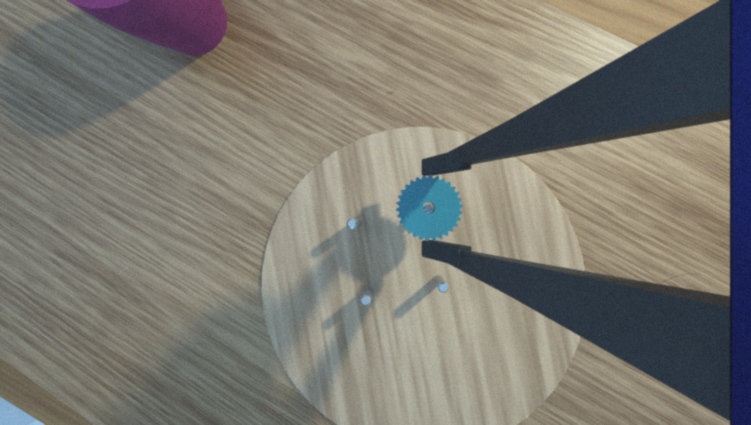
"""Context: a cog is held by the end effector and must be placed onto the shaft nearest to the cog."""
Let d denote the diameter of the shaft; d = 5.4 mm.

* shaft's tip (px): [428, 209]
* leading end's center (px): [427, 207]
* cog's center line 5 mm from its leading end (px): [428, 207]
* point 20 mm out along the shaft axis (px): [431, 207]
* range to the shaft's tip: 16.8 cm
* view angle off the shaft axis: 5.0 degrees
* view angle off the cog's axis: 4.4 degrees
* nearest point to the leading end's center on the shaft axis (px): [428, 209]
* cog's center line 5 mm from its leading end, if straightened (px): [428, 207]
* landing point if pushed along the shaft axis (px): [427, 208]

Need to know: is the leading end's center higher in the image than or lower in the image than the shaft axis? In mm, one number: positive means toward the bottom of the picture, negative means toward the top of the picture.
-0.7

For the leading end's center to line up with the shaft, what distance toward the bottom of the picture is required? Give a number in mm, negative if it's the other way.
0.7
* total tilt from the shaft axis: 2.3 degrees
